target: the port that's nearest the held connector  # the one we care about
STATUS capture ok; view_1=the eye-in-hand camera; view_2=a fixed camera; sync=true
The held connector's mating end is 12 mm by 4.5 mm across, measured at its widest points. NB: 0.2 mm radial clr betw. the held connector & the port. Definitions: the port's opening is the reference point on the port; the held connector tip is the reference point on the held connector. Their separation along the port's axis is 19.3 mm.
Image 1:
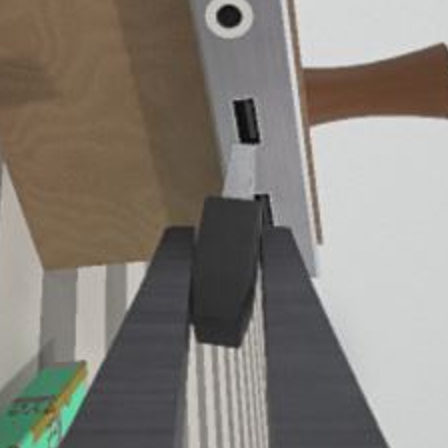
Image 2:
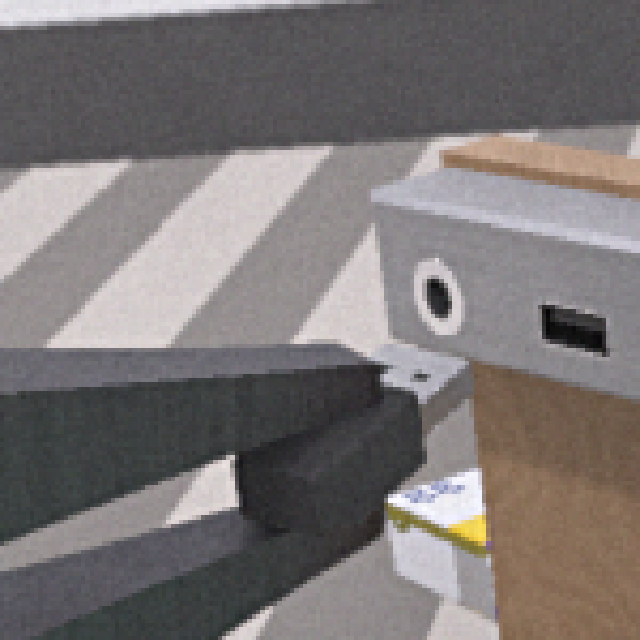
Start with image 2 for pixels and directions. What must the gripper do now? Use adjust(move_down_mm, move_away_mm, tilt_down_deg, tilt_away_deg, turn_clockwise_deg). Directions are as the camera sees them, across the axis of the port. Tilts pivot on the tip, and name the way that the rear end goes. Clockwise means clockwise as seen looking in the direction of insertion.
adjust(1.3, -3.4, -15, 12, -8)

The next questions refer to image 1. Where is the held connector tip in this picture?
(243, 162)

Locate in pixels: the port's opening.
(246, 122)

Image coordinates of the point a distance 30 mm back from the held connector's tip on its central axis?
(218, 322)

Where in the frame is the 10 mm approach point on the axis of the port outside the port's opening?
(246, 149)

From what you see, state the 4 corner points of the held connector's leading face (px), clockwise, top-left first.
(231, 142), (255, 144), (255, 181), (233, 179)

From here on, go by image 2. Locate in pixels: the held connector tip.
(430, 367)

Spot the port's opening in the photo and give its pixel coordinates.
(573, 329)

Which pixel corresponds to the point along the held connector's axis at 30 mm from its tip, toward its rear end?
(282, 491)

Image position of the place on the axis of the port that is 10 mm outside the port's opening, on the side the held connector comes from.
(510, 351)

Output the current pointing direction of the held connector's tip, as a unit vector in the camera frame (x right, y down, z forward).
[0.49, -0.52, 0.70]

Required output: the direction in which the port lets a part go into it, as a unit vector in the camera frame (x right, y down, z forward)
[0.73, -0.32, 0.60]

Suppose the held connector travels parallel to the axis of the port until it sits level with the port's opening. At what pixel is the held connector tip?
(554, 324)

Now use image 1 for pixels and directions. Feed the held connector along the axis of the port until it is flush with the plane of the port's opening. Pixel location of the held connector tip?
(244, 109)
